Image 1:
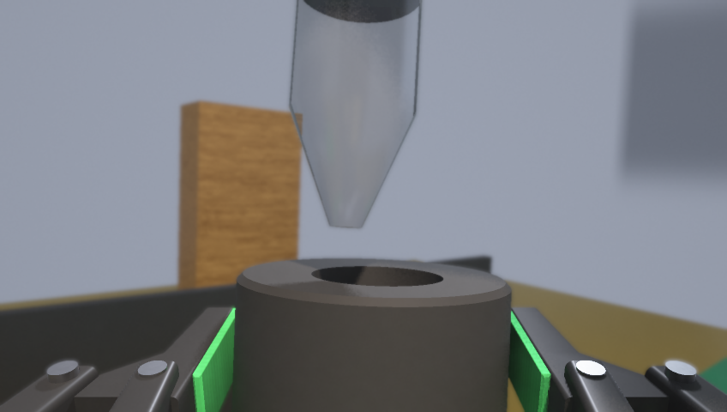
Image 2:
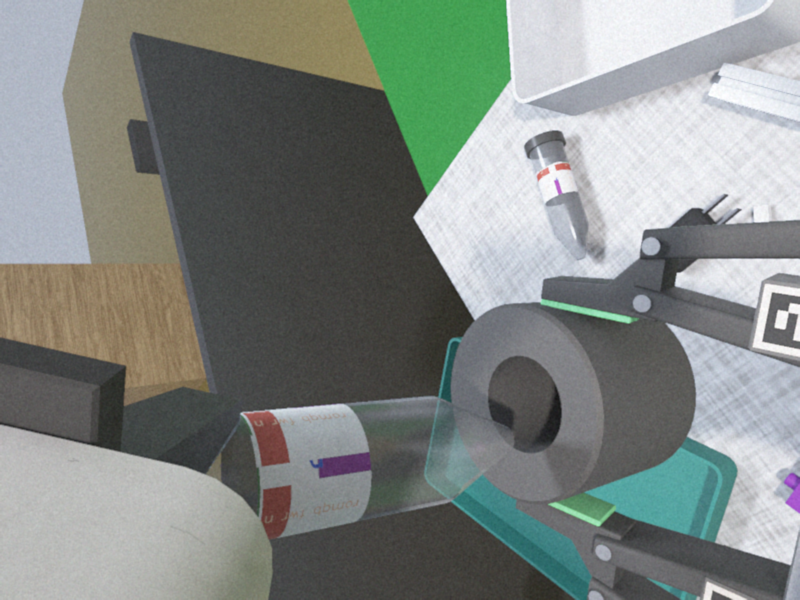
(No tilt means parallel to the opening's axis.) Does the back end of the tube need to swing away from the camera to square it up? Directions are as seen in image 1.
No

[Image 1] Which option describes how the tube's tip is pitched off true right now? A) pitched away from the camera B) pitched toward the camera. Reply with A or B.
B

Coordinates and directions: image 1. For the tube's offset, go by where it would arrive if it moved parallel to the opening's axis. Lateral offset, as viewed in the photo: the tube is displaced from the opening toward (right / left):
Left

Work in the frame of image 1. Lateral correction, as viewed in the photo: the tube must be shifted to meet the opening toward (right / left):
Right

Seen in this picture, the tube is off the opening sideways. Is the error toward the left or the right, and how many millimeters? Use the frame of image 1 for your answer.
Toward the left, 7.1 mm

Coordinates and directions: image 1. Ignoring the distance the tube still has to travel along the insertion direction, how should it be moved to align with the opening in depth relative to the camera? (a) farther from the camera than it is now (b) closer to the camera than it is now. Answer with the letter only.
a
